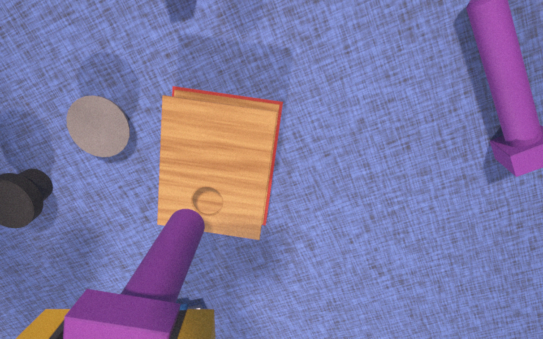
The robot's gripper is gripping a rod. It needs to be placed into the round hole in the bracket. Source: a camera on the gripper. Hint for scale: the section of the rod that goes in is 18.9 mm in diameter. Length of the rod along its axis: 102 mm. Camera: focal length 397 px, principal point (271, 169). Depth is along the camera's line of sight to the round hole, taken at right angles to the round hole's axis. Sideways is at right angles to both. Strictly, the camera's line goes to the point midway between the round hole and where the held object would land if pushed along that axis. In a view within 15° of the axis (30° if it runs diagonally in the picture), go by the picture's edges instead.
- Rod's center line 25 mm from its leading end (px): (176, 245)
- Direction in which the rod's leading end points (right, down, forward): [0.00, -0.26, 0.96]
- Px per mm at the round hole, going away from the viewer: 1.4
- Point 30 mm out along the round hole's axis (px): (195, 222)
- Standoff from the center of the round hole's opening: 44.0 mm
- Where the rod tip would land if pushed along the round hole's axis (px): (206, 192)
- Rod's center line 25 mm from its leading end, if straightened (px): (172, 248)

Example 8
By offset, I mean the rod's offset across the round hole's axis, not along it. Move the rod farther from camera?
Yes

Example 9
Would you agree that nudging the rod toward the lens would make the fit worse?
Yes

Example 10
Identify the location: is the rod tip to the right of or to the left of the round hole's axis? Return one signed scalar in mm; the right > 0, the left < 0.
-3.2

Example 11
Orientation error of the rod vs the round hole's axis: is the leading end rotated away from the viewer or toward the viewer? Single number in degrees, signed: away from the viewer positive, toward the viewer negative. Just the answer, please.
5

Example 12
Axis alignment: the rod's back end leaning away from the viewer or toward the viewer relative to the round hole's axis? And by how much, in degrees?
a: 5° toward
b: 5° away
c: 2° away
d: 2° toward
a

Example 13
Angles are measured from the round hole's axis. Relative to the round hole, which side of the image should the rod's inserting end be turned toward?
Right

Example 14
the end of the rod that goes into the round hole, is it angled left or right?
left
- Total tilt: 5°
